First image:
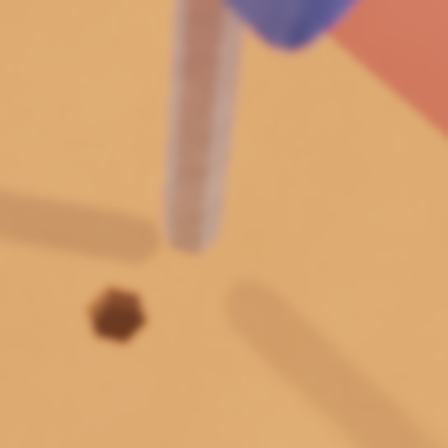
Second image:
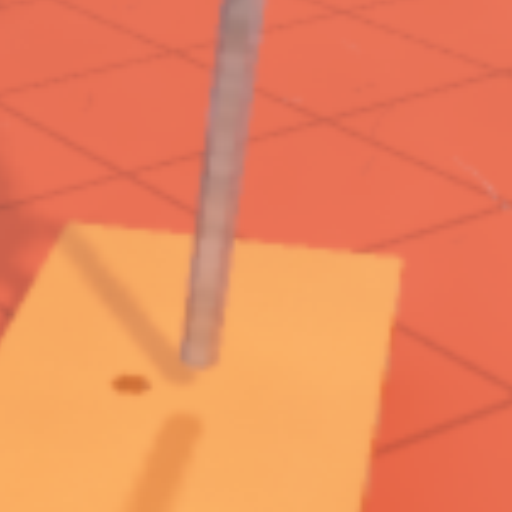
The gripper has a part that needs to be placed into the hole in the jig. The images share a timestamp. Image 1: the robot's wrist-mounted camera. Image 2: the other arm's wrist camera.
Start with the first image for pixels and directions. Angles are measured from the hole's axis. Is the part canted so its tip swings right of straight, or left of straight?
Left
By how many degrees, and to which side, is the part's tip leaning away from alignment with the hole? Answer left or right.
2 degrees, left
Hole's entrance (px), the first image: (117, 315)
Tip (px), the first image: (191, 230)
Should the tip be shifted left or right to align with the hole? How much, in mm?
4.9 mm left
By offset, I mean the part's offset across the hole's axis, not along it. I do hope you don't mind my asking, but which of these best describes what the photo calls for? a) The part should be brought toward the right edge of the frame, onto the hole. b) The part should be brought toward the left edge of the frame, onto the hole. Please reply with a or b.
b
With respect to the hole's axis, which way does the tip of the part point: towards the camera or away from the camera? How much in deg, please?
2° towards
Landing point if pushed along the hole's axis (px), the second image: (196, 394)
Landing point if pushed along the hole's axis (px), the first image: (191, 247)
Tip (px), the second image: (198, 362)
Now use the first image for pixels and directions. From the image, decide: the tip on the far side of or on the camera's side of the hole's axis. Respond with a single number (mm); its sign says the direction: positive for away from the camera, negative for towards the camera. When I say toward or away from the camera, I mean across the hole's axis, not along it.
+4.1
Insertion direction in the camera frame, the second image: [0.03, 0.87, 0.50]
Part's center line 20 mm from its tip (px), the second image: (222, 166)
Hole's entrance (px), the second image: (130, 384)
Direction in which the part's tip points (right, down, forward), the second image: [-0.01, 0.86, 0.51]
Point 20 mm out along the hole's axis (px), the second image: (139, 192)
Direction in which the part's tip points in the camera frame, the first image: [0.03, 0.41, 0.91]
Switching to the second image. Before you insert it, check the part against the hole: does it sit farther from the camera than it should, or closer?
Closer
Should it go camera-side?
No.
